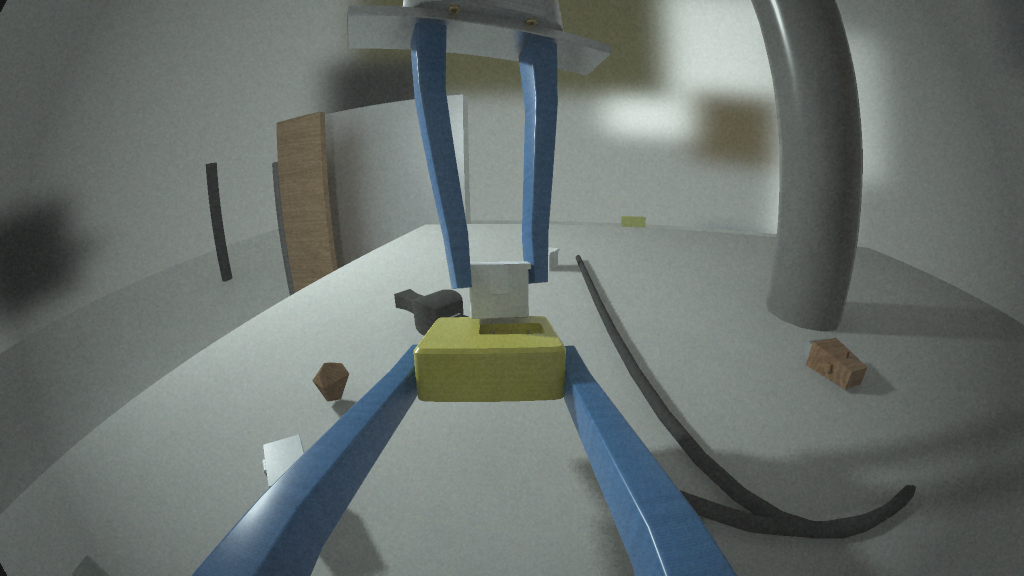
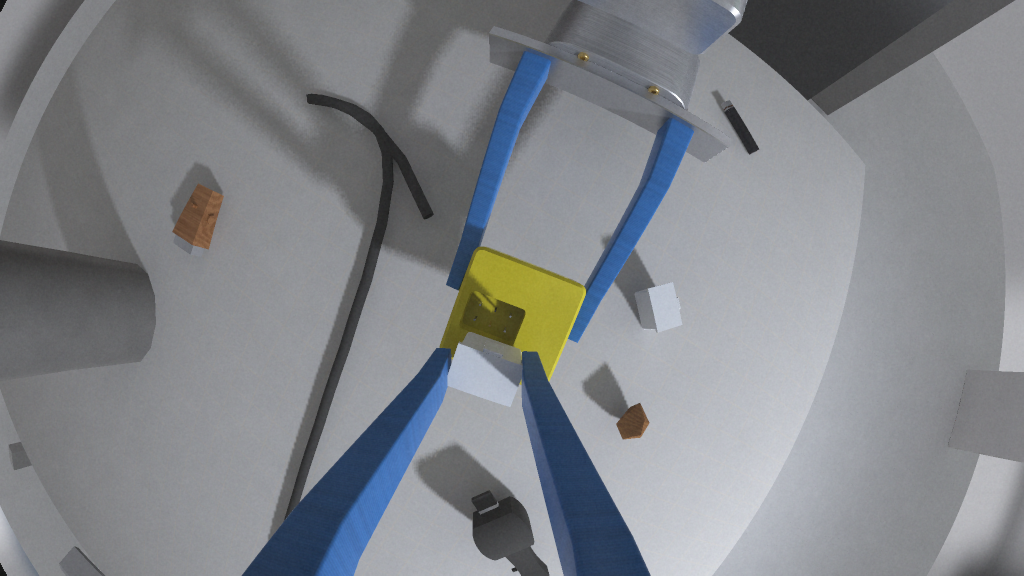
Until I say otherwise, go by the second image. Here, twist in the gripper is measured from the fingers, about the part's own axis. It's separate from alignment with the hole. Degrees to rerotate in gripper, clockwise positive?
-18°
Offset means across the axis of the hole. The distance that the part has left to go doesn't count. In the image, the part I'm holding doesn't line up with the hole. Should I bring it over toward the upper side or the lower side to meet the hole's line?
upper
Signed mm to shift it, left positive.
-1.3 mm
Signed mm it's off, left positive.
1.3 mm
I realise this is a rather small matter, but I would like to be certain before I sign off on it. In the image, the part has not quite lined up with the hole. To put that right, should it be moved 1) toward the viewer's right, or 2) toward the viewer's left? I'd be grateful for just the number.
1
